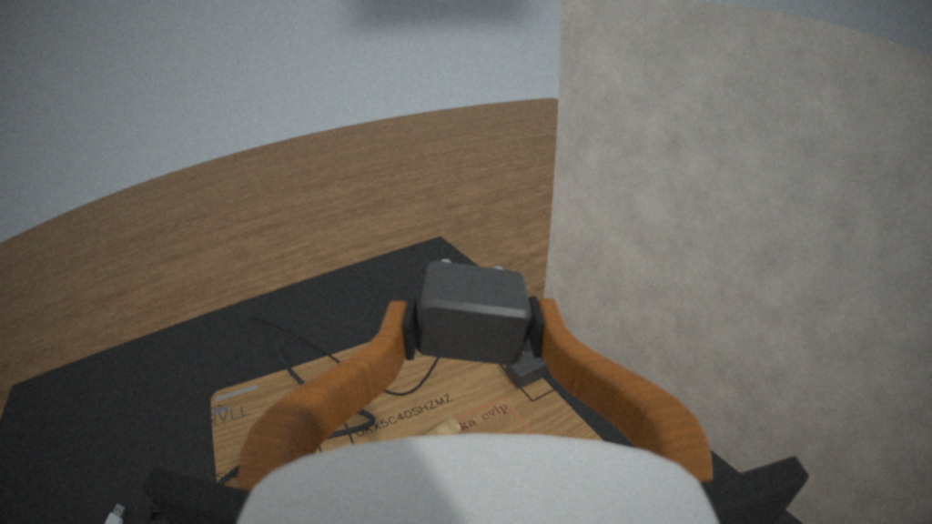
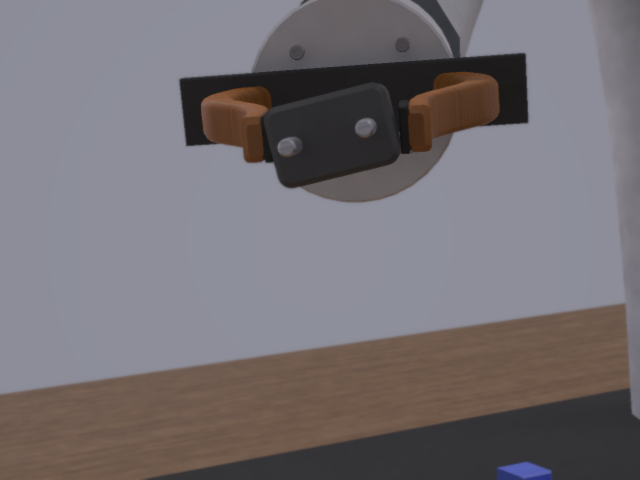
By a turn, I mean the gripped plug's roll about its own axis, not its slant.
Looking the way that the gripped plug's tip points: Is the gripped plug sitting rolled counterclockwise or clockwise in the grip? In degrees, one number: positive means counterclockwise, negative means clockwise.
-10.1

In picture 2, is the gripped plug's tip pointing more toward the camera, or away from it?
Toward

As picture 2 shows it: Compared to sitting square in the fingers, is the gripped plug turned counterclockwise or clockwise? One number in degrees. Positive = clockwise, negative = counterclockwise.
-10.1
